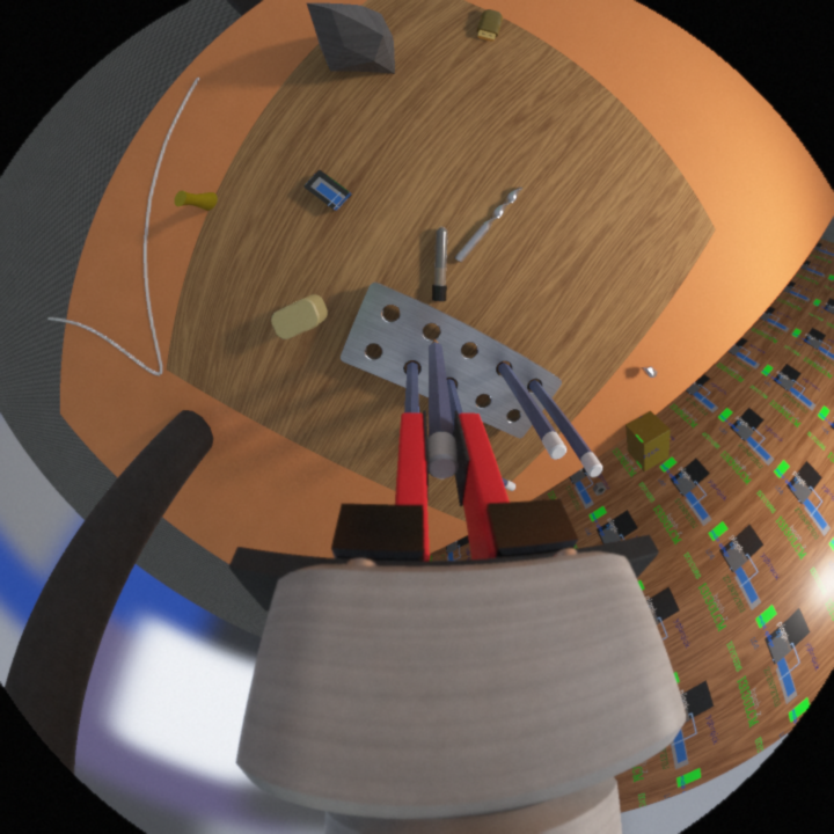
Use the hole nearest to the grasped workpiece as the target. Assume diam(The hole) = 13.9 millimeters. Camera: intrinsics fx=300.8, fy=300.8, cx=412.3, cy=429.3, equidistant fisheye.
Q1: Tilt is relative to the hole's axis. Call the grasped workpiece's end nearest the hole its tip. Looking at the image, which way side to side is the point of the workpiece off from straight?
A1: Right
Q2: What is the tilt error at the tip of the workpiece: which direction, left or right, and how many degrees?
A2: Right, 2.6°
